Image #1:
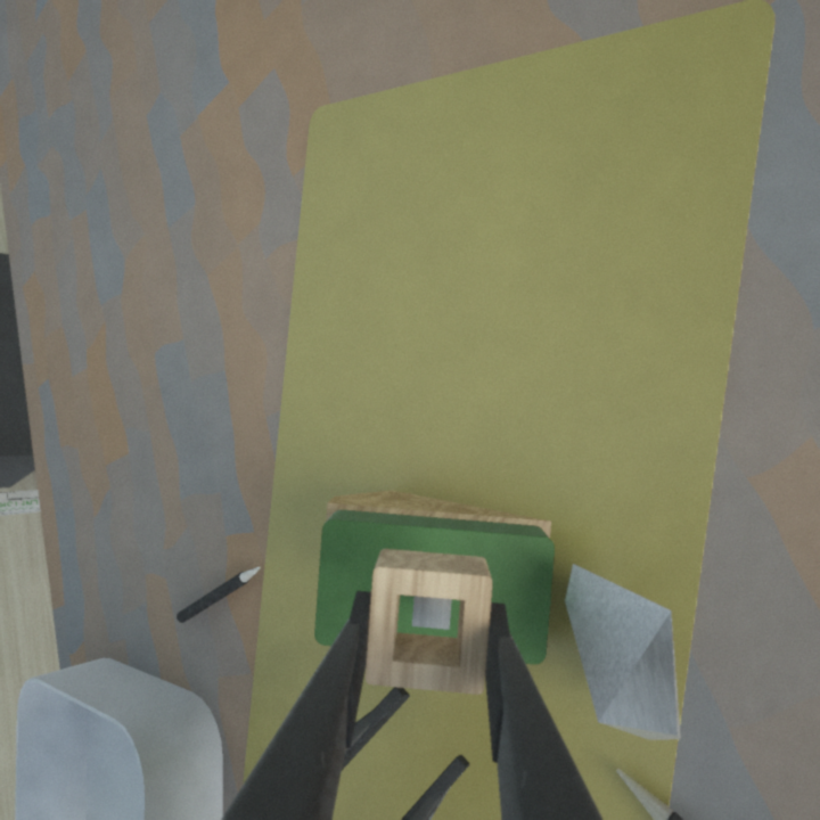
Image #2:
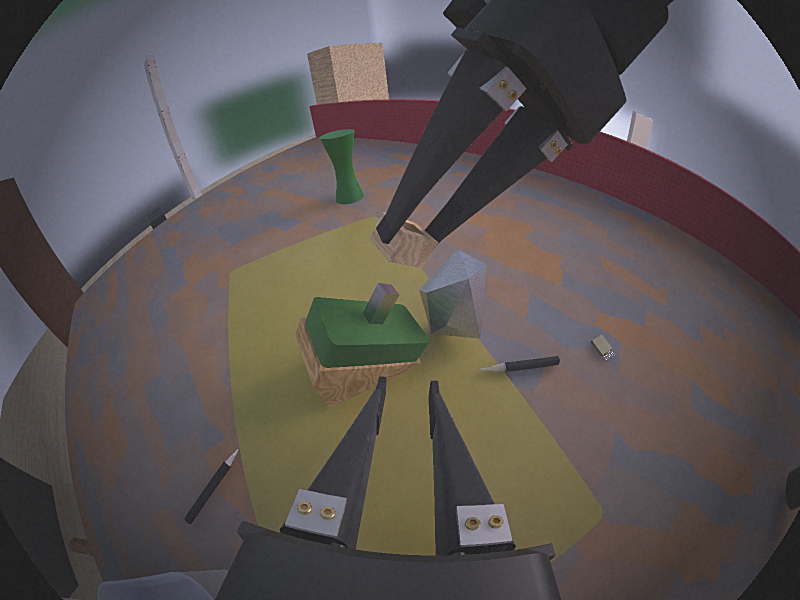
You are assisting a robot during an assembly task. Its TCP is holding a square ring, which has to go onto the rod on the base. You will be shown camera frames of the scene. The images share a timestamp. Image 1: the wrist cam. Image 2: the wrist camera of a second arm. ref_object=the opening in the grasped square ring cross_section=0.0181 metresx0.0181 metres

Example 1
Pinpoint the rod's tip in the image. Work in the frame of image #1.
x=432, y=609

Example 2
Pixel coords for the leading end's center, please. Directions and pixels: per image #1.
x=429, y=605

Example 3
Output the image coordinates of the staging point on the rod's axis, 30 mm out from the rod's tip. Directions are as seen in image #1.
x=431, y=643

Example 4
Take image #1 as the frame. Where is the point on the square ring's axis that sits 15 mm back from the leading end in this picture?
x=428, y=622

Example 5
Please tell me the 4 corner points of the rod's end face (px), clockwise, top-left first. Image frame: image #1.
x=414, y=589, x=452, y=592, x=449, y=629, x=412, y=626

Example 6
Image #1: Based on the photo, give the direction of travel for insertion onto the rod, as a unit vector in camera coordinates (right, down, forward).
[0.04, -0.02, 1.00]

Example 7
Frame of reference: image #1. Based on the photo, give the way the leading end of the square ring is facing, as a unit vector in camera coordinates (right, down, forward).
[0.04, -0.02, 1.00]

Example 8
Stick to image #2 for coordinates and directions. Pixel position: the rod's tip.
x=388, y=288

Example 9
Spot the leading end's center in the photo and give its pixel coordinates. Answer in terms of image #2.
x=396, y=253

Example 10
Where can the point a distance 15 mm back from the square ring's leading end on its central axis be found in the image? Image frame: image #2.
x=406, y=234

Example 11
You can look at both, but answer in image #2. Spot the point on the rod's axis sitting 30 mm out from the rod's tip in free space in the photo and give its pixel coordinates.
x=408, y=253

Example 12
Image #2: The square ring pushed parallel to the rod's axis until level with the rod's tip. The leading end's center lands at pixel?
x=381, y=281

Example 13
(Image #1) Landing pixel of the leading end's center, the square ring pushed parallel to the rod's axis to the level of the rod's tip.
x=430, y=581

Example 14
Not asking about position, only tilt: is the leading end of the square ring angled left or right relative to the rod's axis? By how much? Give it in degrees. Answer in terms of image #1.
0°

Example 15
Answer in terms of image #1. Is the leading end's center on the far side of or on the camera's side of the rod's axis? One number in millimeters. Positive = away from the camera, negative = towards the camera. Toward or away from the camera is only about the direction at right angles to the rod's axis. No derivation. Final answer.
-9

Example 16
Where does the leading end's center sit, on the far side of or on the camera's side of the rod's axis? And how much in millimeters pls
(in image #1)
9 mm to the camera's side

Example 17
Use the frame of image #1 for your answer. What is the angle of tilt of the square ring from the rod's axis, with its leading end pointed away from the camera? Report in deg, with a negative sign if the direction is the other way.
0

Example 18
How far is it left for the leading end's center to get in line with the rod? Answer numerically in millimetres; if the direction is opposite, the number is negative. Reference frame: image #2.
-7

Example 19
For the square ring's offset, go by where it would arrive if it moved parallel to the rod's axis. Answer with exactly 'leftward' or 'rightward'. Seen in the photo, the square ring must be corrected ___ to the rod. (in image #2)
rightward

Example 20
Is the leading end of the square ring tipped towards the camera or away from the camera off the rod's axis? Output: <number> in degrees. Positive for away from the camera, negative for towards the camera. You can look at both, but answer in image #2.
0
